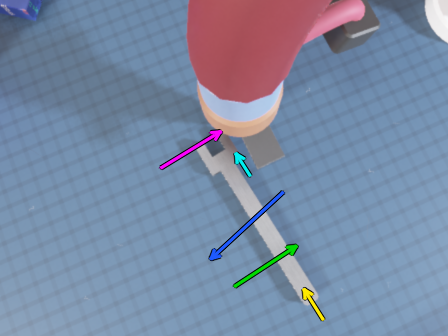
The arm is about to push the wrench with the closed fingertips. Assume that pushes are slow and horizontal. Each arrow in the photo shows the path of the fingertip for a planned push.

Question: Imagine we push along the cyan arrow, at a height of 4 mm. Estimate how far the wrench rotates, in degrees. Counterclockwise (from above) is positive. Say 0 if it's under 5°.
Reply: 0
